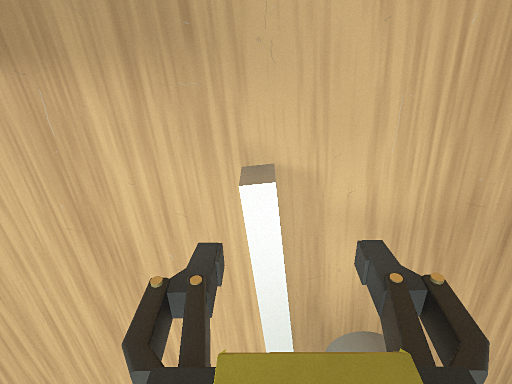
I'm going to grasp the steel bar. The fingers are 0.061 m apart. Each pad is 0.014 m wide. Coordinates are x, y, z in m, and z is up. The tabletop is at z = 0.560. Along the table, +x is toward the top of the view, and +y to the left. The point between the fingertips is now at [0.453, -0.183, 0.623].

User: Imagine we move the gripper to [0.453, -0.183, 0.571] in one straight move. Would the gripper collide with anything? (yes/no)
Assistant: no

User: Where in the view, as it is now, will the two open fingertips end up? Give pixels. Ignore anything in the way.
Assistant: [233, 199] and [333, 197]

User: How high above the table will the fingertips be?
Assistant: 0.011 m

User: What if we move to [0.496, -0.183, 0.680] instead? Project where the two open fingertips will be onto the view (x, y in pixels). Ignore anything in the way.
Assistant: [190, 264] and [442, 261]

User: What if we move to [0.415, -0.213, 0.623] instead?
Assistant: [285, 312] and [404, 311]

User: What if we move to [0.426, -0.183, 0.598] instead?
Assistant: [230, 264] and [337, 262]

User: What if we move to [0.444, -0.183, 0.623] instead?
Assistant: [224, 268] and [352, 267]
